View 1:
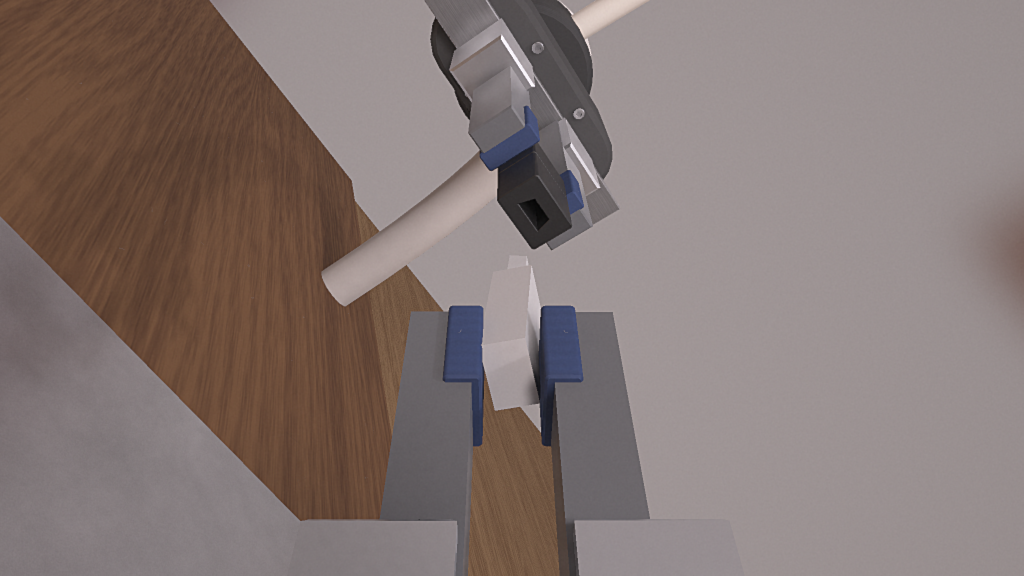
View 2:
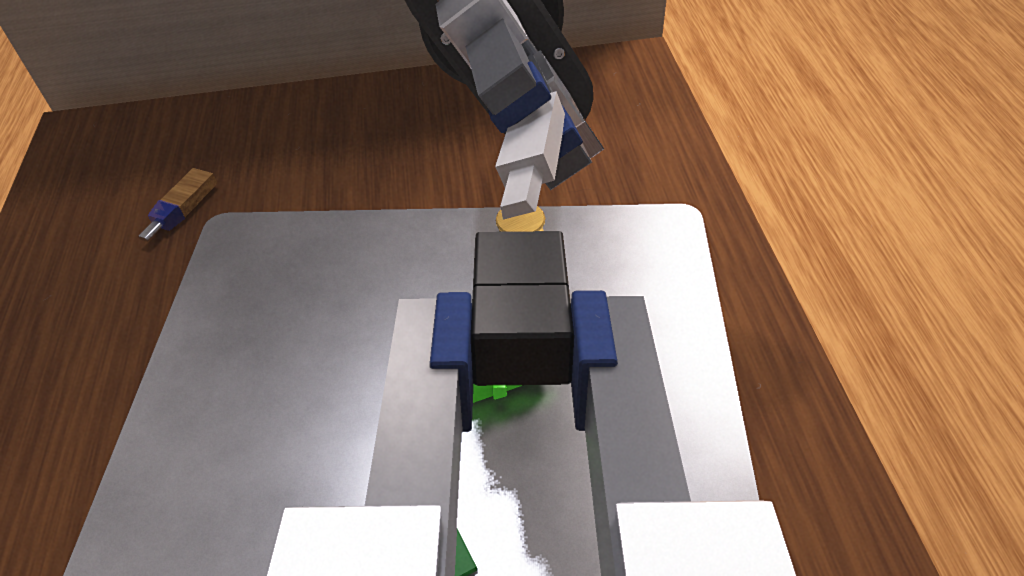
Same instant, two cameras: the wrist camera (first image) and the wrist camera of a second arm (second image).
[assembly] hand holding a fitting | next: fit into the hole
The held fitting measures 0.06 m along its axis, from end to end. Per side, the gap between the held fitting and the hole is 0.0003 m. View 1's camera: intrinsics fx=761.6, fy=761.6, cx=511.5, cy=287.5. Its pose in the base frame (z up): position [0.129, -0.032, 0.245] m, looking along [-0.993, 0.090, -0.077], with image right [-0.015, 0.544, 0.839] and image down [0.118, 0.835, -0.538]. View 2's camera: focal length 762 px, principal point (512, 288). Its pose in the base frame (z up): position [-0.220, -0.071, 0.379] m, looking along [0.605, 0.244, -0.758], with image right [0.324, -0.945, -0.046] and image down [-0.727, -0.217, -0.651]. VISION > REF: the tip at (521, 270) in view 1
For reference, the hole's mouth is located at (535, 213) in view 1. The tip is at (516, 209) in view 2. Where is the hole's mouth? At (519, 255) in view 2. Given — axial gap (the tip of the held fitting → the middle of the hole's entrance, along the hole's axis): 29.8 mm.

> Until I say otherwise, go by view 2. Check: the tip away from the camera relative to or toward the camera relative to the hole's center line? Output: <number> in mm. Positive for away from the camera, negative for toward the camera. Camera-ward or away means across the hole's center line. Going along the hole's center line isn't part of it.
+5.9

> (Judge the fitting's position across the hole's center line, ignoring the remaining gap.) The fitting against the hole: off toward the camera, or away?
away

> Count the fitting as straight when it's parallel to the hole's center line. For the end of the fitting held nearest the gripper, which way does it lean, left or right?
right

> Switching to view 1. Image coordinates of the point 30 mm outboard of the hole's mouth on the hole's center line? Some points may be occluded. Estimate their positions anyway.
(539, 259)

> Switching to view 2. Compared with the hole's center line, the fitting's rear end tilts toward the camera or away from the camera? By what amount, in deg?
toward, 1 degree

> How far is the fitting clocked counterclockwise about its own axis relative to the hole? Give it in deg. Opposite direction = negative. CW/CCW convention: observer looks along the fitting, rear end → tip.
-21

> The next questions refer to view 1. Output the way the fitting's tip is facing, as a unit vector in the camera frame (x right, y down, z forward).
[0.05, -0.36, 0.93]

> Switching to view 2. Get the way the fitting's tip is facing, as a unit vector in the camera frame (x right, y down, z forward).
[-0.14, 0.64, -0.76]

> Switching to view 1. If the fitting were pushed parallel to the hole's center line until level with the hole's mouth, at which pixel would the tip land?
(519, 224)

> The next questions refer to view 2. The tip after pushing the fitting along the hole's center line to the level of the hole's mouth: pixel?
(517, 275)

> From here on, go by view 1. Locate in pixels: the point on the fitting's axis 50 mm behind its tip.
(512, 352)

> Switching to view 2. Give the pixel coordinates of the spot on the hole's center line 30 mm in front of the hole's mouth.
(517, 190)

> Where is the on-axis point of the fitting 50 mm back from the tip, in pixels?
(537, 123)

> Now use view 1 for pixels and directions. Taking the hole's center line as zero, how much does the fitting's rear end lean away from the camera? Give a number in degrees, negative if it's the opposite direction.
-8

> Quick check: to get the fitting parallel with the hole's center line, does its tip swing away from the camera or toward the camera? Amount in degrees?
toward, 8 degrees
